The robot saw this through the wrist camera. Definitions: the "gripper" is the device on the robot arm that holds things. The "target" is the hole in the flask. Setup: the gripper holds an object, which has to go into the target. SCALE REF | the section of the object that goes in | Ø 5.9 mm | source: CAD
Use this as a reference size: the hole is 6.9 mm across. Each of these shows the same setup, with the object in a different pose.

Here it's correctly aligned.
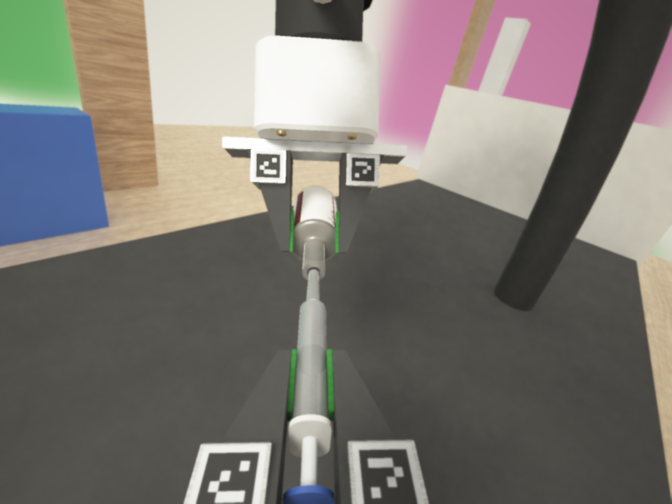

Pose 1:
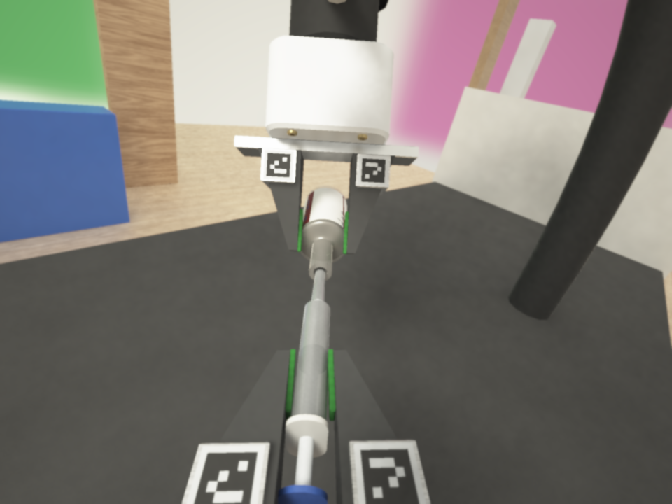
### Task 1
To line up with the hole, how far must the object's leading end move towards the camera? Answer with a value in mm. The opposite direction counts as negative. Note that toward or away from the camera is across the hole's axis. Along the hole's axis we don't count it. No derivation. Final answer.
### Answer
0.4

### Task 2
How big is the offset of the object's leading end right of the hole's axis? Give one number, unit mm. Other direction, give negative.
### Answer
0.0

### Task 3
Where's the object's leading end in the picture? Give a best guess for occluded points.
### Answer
(320, 273)

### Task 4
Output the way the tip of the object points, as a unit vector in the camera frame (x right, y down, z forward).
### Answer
[0.01, -0.56, 0.83]

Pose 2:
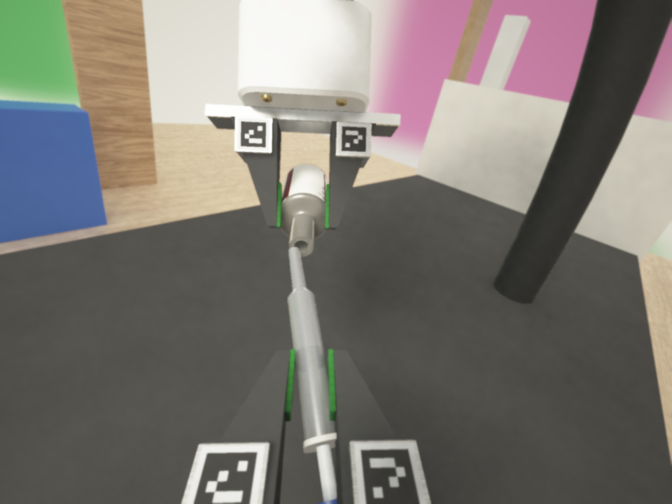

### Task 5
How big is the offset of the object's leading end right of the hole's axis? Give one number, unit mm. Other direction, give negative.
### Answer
-3.2

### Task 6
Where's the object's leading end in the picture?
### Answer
(294, 250)

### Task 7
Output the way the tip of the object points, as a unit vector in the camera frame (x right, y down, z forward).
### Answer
[-0.19, -0.78, 0.59]
